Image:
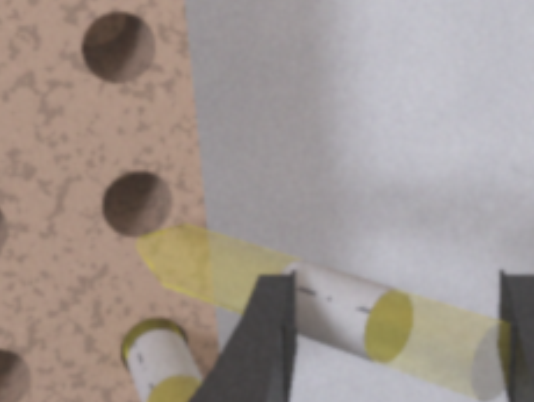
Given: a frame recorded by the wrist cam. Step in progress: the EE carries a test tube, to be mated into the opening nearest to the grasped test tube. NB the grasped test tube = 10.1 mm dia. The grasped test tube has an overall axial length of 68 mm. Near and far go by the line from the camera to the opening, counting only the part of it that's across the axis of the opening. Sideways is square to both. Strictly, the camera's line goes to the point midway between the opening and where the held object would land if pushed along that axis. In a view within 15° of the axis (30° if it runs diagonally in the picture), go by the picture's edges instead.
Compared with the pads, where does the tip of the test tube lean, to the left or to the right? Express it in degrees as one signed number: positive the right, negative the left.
-49
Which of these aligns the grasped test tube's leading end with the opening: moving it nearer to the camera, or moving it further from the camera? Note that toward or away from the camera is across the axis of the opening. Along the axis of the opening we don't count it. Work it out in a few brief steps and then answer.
Tip at [142, 243], opening at [137, 204]
Gap along the axis ≈ 11.5 mm
Pushed straight in, it lands at [130, 219]
Its miss has a component of 10.5 px further from the camera
Scale that way ≈ 5.63 px/mm
Offset = 10.5 / 5.63 = 1.9 mm
Answer: nearer
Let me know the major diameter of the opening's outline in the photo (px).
72 px
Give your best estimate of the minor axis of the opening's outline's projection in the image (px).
66 px
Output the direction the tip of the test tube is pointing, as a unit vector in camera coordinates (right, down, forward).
[-0.76, -0.16, 0.63]
